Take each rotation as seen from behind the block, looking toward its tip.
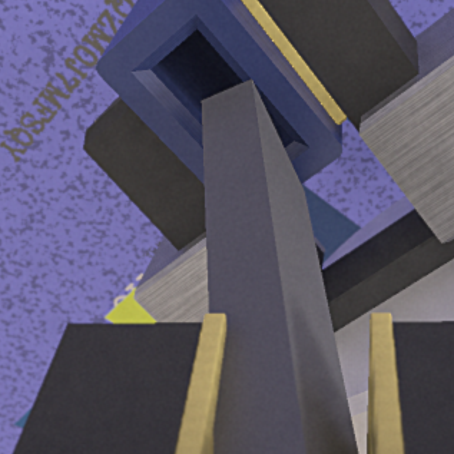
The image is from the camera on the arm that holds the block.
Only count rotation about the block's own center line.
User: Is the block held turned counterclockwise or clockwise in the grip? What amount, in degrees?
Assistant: 20° counterclockwise
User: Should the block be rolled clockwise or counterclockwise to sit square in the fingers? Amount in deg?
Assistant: 20° clockwise
